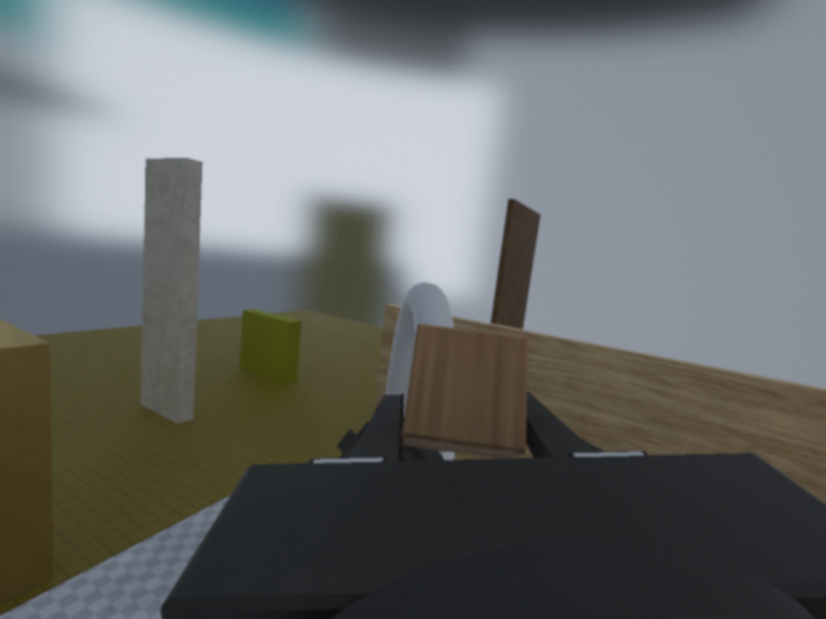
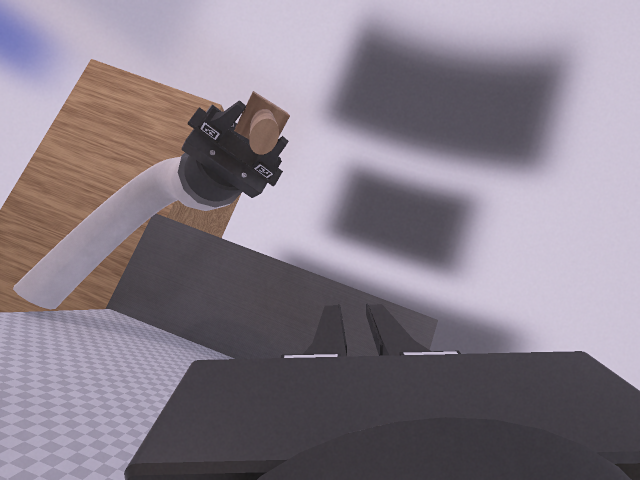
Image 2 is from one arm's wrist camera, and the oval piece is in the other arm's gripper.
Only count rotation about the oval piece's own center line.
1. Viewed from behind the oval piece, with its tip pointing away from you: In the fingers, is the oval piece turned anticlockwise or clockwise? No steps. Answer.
Clockwise
